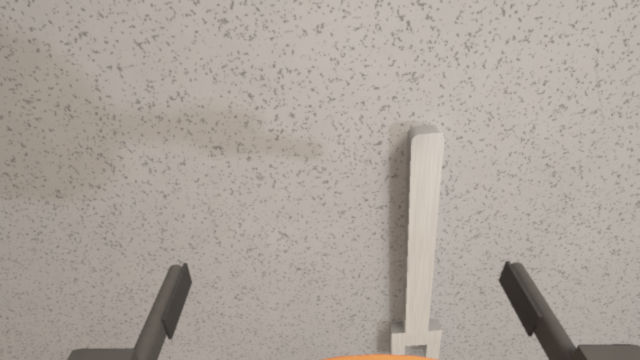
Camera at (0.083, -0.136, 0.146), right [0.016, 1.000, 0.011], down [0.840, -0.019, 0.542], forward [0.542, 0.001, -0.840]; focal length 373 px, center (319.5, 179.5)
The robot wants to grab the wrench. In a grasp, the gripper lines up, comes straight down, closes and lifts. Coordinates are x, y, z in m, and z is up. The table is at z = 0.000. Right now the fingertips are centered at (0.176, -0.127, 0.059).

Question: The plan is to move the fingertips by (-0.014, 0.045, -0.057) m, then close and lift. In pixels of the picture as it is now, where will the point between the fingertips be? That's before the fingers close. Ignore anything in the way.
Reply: (440, 149)

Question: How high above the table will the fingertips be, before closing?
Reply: 0.002 m

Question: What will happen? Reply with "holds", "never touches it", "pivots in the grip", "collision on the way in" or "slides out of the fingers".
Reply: holds

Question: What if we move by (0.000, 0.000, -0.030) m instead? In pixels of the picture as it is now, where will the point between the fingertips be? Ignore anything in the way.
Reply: (341, 215)

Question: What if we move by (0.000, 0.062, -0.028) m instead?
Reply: (499, 215)

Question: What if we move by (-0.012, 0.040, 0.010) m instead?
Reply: (487, 264)

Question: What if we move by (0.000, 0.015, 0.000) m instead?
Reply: (391, 270)

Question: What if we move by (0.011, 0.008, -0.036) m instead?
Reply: (359, 226)

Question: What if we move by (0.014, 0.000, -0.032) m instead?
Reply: (340, 239)
